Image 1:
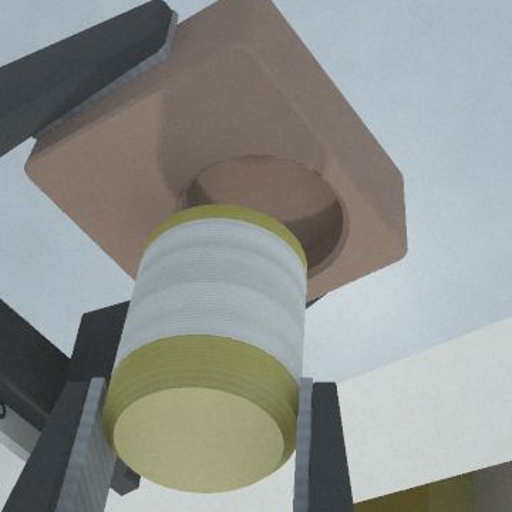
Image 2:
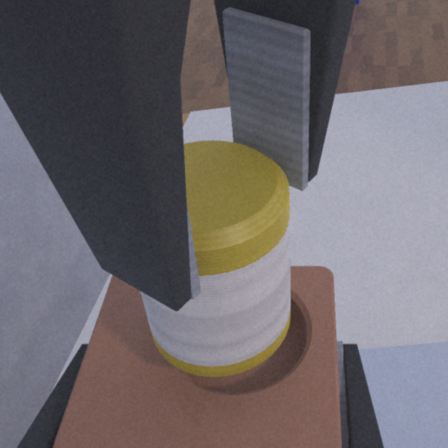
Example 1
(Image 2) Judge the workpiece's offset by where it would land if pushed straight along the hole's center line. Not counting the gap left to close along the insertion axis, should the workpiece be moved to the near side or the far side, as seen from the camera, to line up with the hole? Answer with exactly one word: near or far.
far
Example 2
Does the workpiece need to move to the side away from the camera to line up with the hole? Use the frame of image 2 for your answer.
Yes
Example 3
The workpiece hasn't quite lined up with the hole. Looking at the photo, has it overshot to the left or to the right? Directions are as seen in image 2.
It has overshot to the left.
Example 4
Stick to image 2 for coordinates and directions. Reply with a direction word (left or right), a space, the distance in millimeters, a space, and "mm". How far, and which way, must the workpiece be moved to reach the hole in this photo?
right 3.4 mm
